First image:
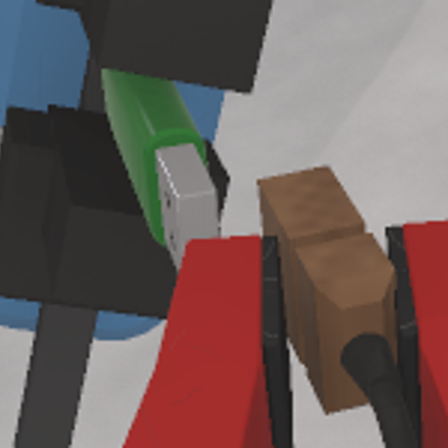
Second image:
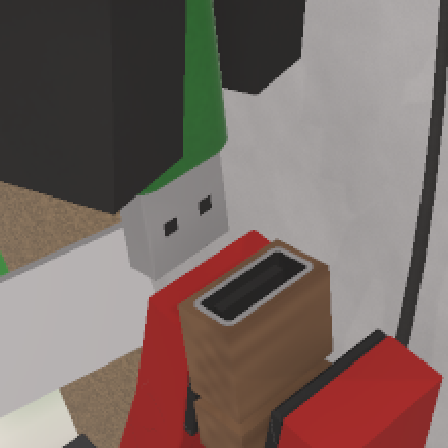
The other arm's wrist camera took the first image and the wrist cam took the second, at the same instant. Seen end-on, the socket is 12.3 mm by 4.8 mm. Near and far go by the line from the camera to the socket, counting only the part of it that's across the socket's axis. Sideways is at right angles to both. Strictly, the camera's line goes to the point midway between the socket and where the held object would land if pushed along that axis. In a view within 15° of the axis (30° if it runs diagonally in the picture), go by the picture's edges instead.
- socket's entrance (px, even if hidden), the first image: (298, 233)
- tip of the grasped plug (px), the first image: (201, 242)
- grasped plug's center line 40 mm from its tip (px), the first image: (135, 93)
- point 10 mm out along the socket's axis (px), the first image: (275, 192)
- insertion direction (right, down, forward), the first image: [0.25, 0.50, -0.83]
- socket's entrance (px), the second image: (254, 285)
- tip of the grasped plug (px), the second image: (180, 249)
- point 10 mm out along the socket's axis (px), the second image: (246, 210)
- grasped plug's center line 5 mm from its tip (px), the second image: (175, 214)
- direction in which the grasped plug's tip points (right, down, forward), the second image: [0.15, 0.80, 0.58]
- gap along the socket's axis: 0.5 mm
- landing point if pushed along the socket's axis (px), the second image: (181, 253)
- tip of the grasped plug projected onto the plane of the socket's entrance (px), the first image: (202, 244)
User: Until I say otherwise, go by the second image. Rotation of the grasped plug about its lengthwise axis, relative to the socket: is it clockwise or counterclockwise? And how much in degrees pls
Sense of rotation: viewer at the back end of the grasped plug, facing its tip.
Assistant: counterclockwise, 2 deg
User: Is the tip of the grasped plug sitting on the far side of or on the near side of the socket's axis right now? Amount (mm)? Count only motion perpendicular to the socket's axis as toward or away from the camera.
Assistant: far side, 7.6 mm
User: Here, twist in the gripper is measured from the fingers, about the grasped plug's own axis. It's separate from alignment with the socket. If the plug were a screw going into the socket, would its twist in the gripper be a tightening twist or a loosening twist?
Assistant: It would be a tightening twist of 19 degrees.
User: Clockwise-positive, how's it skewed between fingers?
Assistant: +19°
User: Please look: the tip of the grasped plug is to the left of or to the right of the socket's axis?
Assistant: left
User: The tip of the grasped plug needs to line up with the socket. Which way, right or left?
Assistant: right
